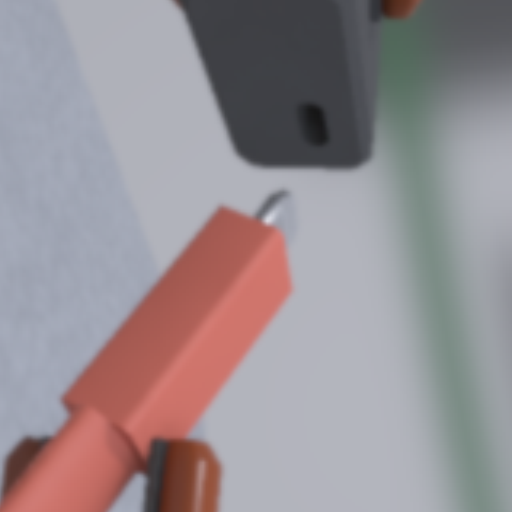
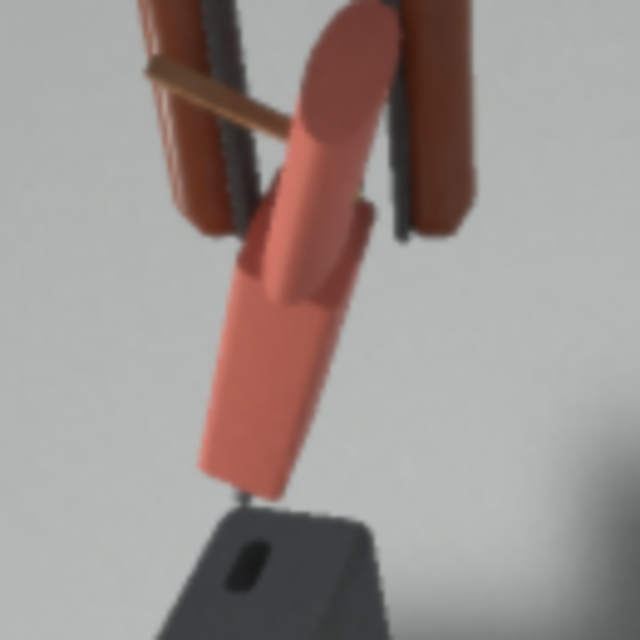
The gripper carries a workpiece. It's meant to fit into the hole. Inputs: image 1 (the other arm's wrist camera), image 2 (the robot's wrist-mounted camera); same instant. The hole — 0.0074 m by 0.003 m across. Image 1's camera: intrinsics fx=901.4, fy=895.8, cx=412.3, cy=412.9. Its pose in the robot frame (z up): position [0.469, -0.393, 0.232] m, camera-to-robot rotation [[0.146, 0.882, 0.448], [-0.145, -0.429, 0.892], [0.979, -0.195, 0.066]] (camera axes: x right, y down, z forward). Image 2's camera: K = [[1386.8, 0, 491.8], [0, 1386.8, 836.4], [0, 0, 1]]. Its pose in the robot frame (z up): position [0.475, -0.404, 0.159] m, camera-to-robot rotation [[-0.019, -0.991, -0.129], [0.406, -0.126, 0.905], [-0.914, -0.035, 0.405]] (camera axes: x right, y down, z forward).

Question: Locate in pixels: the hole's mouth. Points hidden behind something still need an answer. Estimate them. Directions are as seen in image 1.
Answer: x=312, y=125

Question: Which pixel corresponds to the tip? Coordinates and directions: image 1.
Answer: x=289, y=208

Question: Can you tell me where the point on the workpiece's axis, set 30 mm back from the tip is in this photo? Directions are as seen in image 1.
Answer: x=114, y=434

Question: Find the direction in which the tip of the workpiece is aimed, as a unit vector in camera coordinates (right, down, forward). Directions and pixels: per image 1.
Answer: [0.46, -0.77, 0.44]

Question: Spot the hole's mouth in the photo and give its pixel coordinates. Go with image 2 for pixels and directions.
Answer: x=248, y=566

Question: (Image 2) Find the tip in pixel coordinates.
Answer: x=247, y=480

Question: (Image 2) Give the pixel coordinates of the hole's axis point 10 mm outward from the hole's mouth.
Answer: x=225, y=481

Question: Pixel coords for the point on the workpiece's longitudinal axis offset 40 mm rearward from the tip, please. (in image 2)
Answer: x=334, y=131

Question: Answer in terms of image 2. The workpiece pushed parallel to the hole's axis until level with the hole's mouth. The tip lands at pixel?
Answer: x=268, y=563

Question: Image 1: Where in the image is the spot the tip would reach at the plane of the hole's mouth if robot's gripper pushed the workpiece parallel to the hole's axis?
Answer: x=297, y=129

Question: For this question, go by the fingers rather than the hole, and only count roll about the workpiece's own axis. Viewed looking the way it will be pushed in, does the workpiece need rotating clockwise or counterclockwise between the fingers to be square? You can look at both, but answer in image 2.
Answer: counterclockwise

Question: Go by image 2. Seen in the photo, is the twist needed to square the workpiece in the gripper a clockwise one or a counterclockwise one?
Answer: It's a counterclockwise twist.

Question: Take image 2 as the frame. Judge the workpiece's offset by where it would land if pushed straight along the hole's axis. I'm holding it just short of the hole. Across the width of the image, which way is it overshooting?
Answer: To the right.

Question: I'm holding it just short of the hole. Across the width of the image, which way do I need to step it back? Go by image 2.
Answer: To the left.

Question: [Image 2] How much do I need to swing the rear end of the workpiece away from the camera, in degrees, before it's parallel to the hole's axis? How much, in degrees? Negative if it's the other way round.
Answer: 22

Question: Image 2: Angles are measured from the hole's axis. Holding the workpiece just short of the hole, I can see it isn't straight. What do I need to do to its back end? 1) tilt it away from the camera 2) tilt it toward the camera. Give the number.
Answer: 1

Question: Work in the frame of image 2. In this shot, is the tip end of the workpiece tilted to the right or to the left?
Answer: It's tilted to the left.

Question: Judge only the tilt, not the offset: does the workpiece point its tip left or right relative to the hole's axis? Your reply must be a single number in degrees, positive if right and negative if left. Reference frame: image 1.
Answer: 26
